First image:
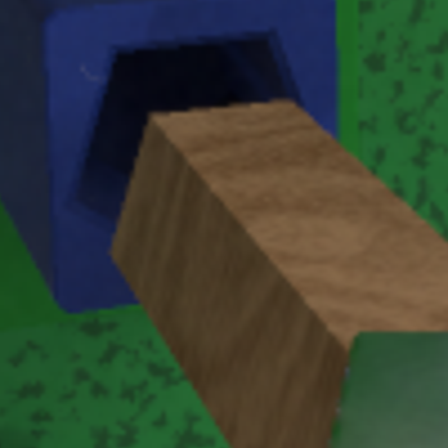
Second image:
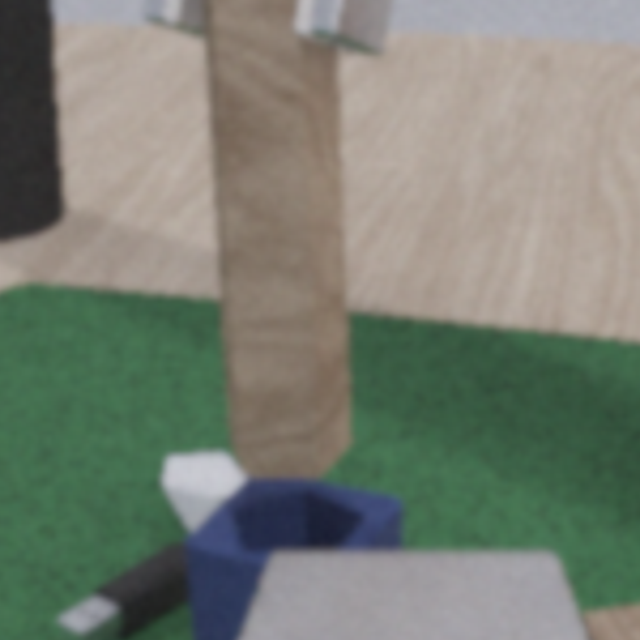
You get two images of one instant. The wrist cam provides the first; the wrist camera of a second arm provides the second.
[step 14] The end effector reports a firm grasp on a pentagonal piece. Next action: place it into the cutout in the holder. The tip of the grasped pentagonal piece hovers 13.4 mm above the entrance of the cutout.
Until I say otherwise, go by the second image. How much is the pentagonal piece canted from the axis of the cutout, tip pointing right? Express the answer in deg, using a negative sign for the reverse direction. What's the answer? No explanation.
+1

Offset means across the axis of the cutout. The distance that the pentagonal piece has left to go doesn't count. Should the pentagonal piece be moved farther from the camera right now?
No

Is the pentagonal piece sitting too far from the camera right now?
Yes

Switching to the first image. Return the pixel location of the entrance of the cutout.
(198, 149)

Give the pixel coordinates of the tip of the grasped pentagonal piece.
(223, 202)

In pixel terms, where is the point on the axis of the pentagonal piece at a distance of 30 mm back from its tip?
(317, 314)

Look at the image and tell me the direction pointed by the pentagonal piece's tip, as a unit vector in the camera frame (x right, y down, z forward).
[-0.39, -0.19, 0.90]

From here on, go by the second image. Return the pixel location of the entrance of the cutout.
(295, 519)

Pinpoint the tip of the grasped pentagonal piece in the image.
(287, 451)

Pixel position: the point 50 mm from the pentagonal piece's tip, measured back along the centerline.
(274, 186)

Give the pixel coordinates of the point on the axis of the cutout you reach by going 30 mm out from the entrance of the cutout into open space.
(289, 371)

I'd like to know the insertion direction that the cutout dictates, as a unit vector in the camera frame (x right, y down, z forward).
[0.00, 0.87, 0.50]

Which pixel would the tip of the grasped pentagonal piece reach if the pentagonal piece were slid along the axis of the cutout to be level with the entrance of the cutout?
(290, 515)

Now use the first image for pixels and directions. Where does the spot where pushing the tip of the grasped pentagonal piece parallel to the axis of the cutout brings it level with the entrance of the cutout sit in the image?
(189, 163)
